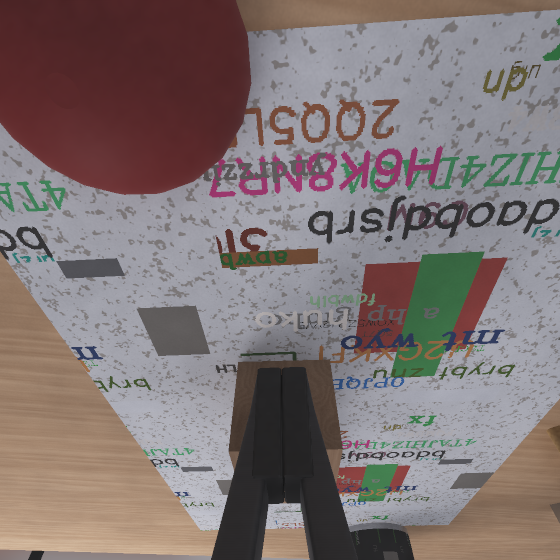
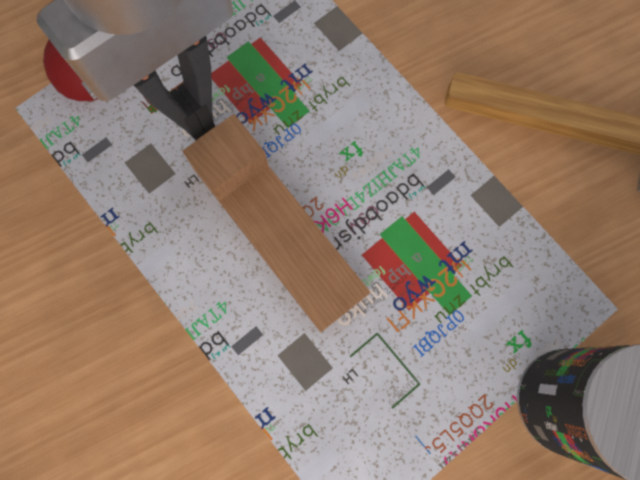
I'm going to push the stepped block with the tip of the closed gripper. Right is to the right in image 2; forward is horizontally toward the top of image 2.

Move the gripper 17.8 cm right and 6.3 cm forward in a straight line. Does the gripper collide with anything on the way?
Yes.
